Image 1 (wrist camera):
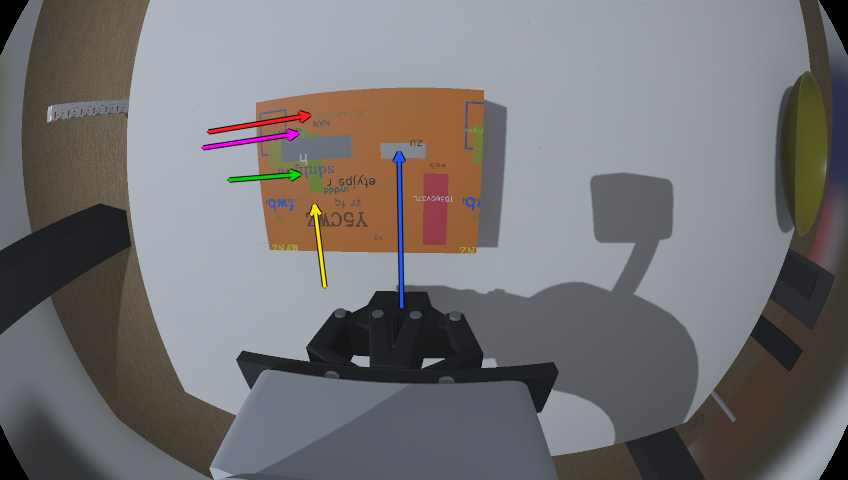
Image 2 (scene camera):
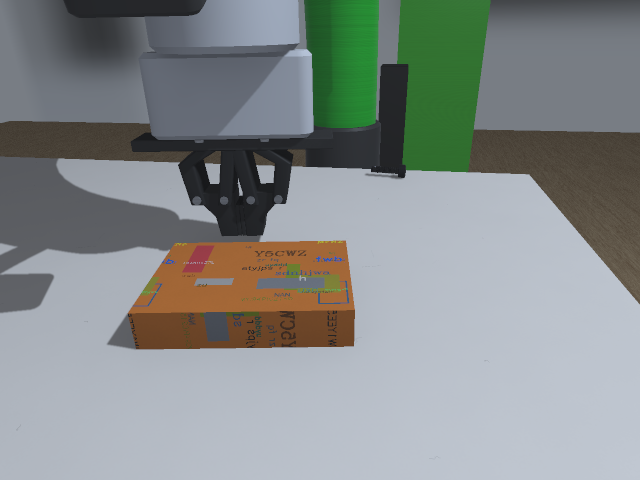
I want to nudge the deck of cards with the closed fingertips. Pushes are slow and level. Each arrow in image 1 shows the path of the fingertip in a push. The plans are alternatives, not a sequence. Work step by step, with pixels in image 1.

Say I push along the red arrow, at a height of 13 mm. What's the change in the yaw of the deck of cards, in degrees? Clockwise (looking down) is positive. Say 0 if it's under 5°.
Center of mass: (366, 170)
Path: (209, 131) to (308, 115)
Looking along the push, its line passes 24 mm left of the center of mass.
Pushing on the left turns it clockwise.
Answer: 16

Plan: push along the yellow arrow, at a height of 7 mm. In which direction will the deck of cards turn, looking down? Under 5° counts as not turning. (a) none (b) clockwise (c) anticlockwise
Center of mass: (366, 170)
Path: (324, 286) to (314, 205)
Looking along the push, its line passes 25 mm left of the center of mass.
Pushing on the left turns it clockwise.
Answer: b
